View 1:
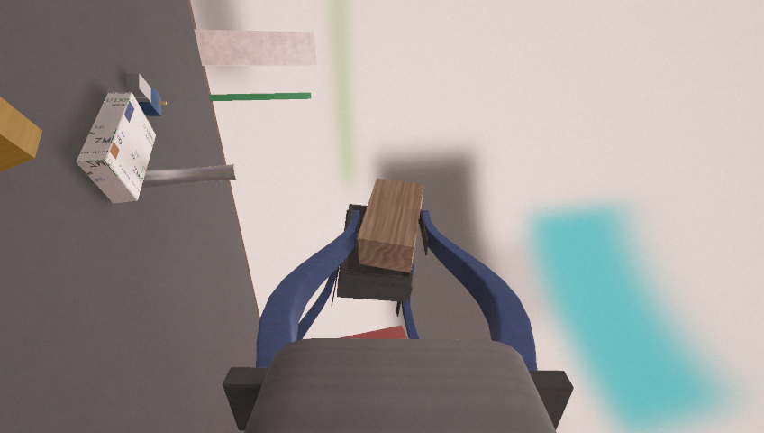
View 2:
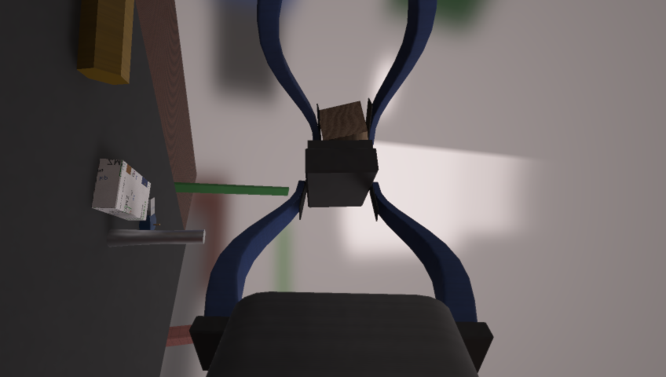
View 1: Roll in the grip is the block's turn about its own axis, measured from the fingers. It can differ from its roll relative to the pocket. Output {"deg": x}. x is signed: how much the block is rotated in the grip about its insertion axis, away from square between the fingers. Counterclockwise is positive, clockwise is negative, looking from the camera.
{"deg": -11}
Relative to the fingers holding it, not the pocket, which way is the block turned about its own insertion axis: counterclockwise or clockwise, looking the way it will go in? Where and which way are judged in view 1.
Clockwise
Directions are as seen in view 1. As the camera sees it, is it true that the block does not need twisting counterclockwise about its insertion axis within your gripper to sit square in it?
No
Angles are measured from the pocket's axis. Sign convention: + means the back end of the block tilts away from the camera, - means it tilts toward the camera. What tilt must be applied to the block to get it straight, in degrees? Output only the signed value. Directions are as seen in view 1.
+5
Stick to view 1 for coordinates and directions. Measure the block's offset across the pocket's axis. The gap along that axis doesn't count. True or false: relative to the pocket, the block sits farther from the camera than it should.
False
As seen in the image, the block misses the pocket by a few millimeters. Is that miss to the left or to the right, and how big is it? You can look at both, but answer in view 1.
To the right, 9.2 mm
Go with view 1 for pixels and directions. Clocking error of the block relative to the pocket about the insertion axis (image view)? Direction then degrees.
CW 11 deg
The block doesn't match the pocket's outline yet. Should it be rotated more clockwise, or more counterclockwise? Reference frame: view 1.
It should be rotated more counterclockwise.
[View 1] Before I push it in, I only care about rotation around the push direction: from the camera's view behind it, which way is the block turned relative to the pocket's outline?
Clockwise
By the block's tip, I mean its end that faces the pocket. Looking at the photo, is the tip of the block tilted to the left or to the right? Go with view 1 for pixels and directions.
To the right.
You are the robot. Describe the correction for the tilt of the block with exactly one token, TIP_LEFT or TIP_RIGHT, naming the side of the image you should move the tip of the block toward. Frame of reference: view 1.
TIP_LEFT
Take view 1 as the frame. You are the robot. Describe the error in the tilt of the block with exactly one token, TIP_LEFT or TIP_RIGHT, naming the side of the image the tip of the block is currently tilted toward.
TIP_RIGHT
